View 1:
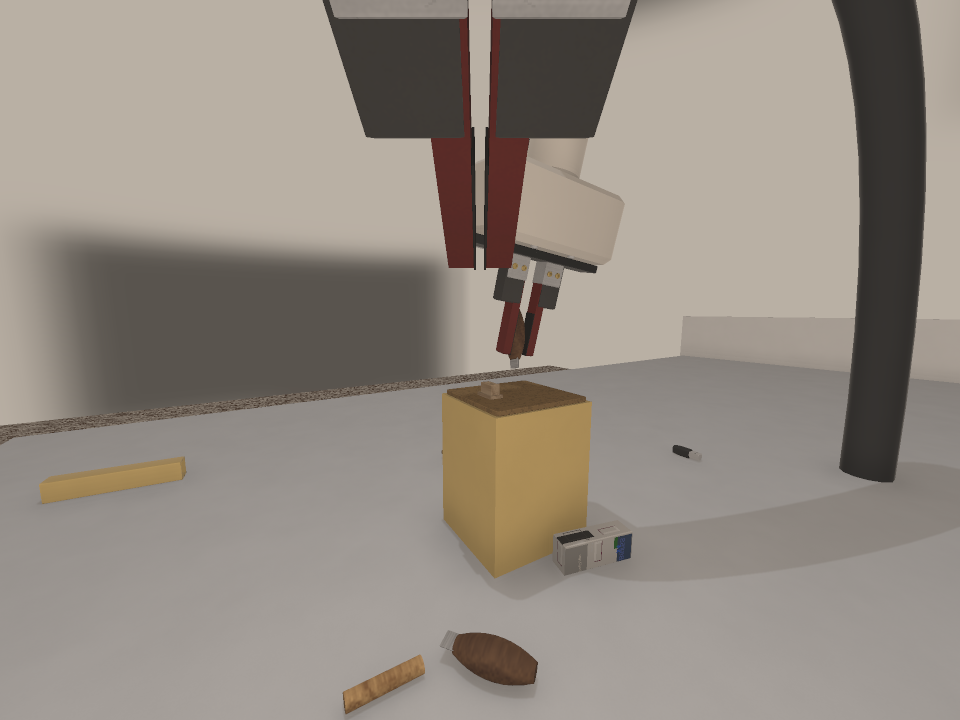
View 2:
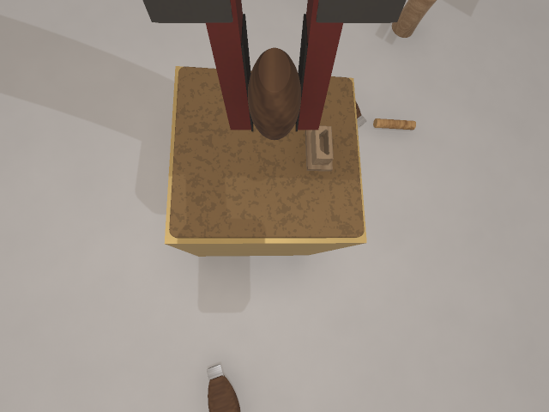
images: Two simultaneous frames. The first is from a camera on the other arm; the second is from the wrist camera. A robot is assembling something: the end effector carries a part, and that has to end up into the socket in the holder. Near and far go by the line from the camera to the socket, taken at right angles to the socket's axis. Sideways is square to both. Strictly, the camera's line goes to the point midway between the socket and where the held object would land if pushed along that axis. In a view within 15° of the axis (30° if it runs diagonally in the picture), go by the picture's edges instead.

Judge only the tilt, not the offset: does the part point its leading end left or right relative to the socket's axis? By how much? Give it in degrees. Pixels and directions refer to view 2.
0°
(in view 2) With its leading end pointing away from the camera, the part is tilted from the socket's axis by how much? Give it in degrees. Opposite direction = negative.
16
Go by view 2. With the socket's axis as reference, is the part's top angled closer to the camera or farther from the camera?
Closer
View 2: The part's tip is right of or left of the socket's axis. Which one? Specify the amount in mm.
Left, 20.9 mm
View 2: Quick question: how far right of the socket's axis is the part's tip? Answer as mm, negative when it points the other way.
-20.9
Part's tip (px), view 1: (515, 368)
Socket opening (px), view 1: (490, 383)
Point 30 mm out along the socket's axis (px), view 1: (490, 343)
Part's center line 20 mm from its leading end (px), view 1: (514, 343)
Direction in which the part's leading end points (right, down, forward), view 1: [0.01, 0.99, -0.14]
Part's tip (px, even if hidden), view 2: (274, 124)
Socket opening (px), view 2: (324, 141)
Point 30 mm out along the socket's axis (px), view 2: (351, 102)
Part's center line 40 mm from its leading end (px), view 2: (274, 86)
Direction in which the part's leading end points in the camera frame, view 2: [0.00, -0.04, 1.00]
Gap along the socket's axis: 10.1 mm
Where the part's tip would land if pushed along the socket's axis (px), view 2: (271, 136)
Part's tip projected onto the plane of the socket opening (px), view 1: (515, 380)
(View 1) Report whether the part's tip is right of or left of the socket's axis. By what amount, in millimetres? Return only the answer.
Right, 19.3 mm
